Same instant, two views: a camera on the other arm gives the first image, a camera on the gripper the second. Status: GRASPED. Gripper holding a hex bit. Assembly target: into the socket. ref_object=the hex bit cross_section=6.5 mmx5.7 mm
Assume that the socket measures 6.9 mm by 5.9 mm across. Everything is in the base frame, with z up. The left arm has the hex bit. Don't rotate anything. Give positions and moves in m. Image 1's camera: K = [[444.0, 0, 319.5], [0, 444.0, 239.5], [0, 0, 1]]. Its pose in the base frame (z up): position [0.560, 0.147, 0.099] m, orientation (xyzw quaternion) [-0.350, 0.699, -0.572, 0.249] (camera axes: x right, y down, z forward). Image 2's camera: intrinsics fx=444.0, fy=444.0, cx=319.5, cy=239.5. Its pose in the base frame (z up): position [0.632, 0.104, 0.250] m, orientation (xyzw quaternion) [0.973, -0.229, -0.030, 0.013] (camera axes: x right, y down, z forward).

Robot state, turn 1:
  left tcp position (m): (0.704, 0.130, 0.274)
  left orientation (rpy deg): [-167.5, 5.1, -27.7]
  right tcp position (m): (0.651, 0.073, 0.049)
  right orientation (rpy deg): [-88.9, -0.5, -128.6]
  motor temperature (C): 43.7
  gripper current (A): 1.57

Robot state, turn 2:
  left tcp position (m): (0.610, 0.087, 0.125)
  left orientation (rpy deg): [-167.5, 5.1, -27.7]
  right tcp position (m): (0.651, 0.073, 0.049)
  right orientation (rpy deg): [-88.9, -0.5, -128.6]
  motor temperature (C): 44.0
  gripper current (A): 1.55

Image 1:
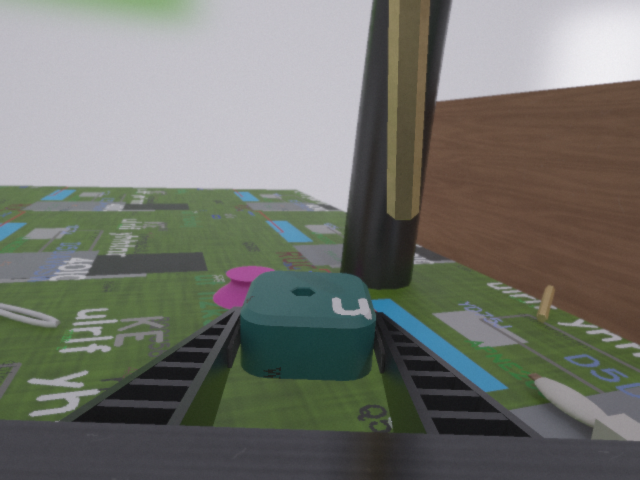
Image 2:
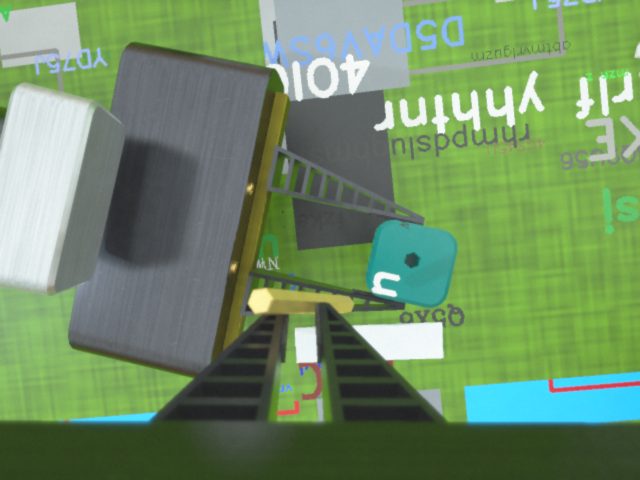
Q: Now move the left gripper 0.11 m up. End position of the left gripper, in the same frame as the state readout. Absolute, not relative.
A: (0.610, 0.087, 0.235)

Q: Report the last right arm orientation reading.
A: [-88.9, -0.5, -128.6]
